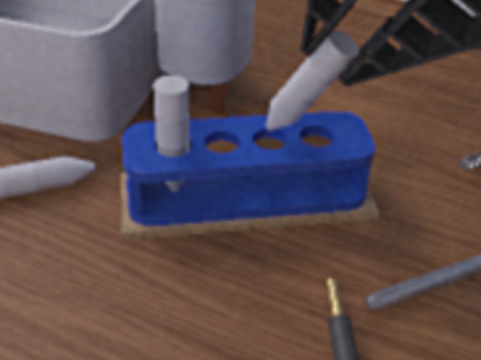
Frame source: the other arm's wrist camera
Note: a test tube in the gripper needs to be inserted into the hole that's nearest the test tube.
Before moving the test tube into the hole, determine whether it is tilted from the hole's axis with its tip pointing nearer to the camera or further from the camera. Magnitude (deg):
further, 11°
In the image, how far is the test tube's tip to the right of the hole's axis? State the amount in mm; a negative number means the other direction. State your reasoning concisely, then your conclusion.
Tip at [270, 127], hole at [270, 138]
Gap along the axis ≈ 4.4 mm
Pushed straight in, it lands at [269, 136]
Its miss has a component of 0.8 px to the left
Scale that way ≈ 2.62 px/mm
Offset = 0.8 / 2.62 = 0.3 mm
Final answer: -0.3
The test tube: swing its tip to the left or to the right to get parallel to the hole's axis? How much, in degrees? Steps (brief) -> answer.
Tip at [270, 127]
30 mm back along its center line: [313, 77]
If it were straight, that would be at [274, 58]
The difference has a component of 40.0 px to the right
At about 2.85 px/mm, that's 40.0 / 2.85 = 14.0 mm
Its top leans asin(14.0 / 30) = 28° that way, so its tip points to the left
Final answer: right, 28°
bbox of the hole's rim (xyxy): [252, 128, 288, 149]
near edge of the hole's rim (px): [269, 149]
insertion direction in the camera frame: [-0.04, 0.77, 0.63]
